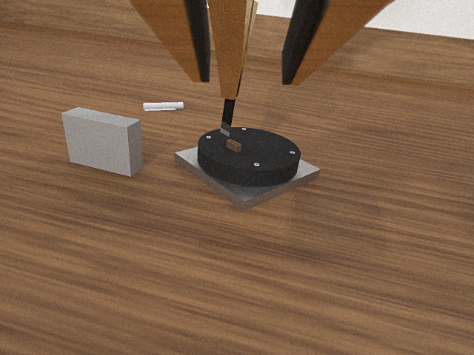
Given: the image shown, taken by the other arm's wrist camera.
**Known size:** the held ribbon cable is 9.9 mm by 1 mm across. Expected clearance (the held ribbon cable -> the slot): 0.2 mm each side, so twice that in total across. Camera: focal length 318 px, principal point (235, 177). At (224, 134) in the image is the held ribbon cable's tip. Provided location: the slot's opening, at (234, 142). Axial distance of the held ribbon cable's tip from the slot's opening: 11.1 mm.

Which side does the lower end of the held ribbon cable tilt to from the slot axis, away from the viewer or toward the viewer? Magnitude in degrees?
away, 6°
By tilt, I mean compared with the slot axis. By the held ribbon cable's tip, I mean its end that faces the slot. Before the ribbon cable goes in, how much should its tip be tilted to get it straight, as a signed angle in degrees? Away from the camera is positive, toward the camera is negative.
-6°
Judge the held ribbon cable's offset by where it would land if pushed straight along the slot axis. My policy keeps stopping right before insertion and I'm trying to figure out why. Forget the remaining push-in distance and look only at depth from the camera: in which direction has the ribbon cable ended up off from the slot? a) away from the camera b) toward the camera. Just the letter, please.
b
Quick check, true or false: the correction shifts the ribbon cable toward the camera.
False
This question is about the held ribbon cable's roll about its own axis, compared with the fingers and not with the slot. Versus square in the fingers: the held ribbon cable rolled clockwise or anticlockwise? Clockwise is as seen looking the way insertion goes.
clockwise
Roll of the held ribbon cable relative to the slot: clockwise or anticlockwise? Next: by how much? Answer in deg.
Can't tell exactly from this view: probably between 0° and 39° anticlockwise. I'd look again from closer, or from another side.
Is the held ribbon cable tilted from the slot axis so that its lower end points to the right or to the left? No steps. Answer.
left
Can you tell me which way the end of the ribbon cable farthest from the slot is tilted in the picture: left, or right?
Right
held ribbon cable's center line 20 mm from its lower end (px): (228, 111)
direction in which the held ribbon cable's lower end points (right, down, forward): [-0.16, 0.80, 0.58]
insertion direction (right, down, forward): [-0.10, 0.87, 0.49]
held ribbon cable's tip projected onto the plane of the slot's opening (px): (223, 146)
